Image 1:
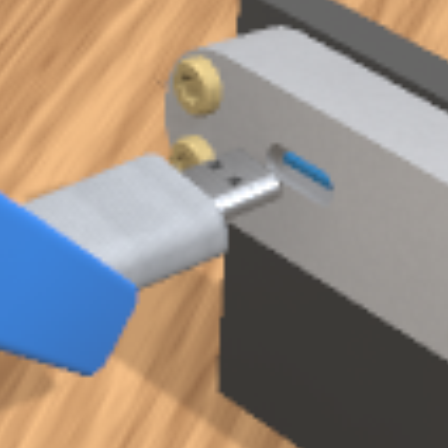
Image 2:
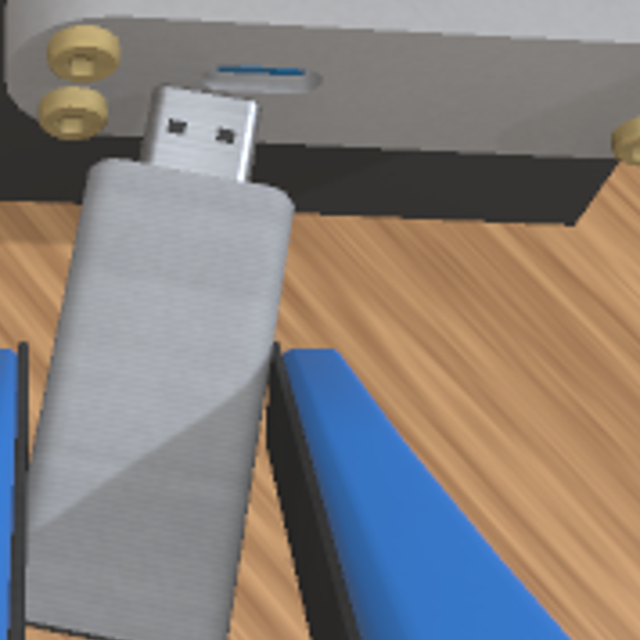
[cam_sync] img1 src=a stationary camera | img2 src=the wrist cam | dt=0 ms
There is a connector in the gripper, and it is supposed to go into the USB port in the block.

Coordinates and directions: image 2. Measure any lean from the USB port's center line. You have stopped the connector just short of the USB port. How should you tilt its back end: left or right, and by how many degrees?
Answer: Right, 13°
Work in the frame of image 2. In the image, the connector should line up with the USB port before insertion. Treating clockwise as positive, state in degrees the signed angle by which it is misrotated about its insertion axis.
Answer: -5°
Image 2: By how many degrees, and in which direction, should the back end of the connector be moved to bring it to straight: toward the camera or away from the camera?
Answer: 10°, toward the camera
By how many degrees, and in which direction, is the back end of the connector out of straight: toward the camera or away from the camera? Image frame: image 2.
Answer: 10°, away from the camera
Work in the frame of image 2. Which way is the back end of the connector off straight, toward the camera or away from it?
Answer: Away from the camera, by 10°.
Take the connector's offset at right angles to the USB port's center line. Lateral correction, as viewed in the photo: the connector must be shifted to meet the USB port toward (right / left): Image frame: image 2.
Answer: Right
